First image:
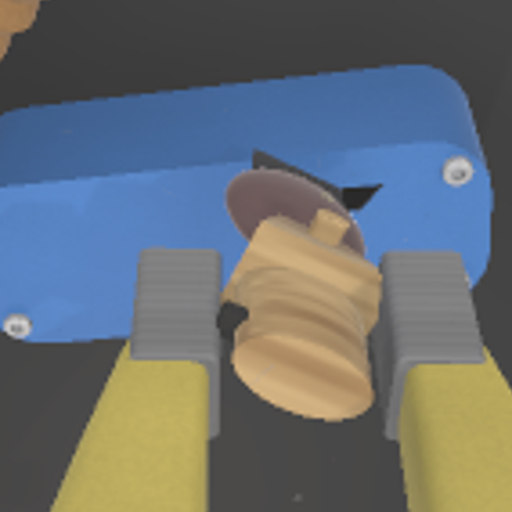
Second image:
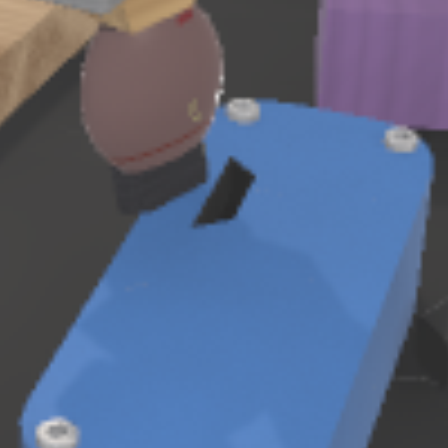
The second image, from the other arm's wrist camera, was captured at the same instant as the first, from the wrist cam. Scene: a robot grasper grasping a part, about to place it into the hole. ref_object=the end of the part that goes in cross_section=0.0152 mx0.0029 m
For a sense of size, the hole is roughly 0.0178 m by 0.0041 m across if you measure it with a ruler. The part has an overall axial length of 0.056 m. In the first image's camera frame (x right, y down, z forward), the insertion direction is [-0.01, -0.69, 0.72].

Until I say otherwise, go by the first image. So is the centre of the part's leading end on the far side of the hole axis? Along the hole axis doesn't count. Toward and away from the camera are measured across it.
no

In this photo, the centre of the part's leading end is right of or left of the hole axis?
left

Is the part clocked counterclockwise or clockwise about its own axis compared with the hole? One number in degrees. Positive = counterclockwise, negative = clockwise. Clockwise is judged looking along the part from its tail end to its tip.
-33.0

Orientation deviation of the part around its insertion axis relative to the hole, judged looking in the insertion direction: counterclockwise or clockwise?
clockwise

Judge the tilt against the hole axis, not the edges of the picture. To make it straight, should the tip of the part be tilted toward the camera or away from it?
The tip should be tilted 10.8° toward the camera.

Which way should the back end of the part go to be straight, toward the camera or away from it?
Away from the camera, by 10.8°.
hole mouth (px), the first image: (324, 202)
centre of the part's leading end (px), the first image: (293, 175)
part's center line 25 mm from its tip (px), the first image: (297, 250)
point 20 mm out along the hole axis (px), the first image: (332, 283)
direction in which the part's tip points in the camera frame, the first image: [0.02, -0.54, 0.84]
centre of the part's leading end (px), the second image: (171, 194)
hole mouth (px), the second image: (228, 194)
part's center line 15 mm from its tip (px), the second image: (154, 91)
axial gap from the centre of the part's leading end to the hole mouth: 1.1 mm
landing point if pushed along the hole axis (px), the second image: (171, 201)
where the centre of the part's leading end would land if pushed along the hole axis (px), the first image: (293, 171)

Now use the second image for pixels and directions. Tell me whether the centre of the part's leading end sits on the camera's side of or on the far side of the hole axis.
camera's side

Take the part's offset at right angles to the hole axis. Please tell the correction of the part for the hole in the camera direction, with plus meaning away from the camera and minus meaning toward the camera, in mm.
+2.5 mm
